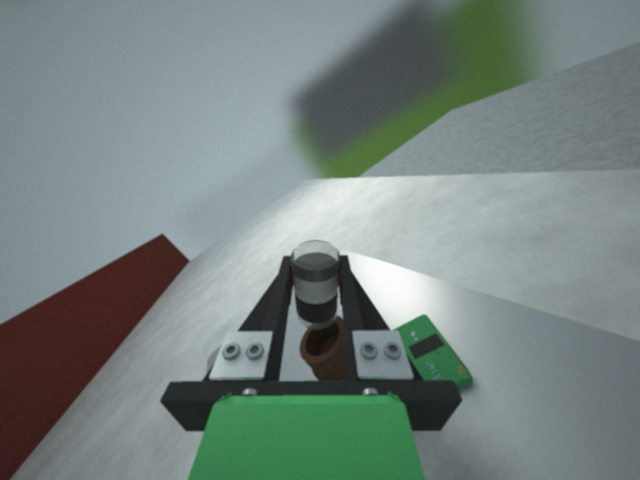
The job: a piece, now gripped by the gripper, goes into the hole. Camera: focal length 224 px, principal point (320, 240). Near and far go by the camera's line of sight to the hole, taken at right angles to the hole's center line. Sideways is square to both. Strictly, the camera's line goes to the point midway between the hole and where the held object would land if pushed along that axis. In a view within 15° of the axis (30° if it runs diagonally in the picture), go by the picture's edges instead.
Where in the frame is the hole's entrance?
(321, 336)
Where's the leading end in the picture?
(317, 313)
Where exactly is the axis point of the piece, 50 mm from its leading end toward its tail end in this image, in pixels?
(315, 252)
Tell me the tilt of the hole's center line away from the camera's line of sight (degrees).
51 degrees
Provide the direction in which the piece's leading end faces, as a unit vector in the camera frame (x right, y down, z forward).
[0.01, 0.84, 0.54]
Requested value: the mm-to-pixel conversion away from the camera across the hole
1.0
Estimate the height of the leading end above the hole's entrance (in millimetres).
16.7 mm
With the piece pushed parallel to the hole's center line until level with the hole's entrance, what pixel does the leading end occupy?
(329, 329)
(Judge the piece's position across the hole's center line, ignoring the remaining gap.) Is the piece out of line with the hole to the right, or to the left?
right
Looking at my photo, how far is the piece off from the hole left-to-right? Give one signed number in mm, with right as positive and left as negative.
+7.1 mm
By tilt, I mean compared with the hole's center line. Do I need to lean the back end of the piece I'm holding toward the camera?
No.
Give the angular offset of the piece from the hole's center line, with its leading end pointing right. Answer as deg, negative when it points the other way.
-23
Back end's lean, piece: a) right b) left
a
